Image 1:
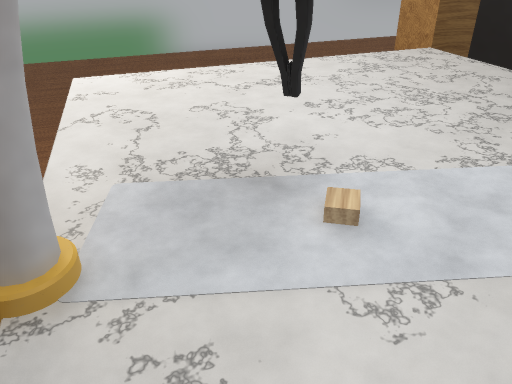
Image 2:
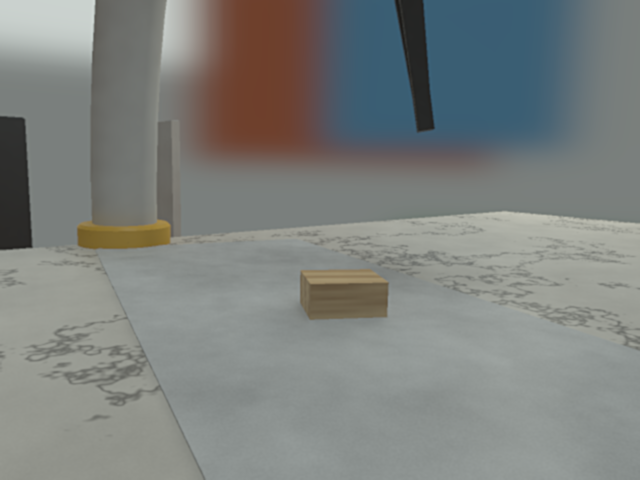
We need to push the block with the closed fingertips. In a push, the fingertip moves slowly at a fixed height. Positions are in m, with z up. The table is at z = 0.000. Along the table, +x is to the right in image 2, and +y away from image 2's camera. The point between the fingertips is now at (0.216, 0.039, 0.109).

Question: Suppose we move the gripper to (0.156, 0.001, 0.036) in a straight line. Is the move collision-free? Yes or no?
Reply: Yes
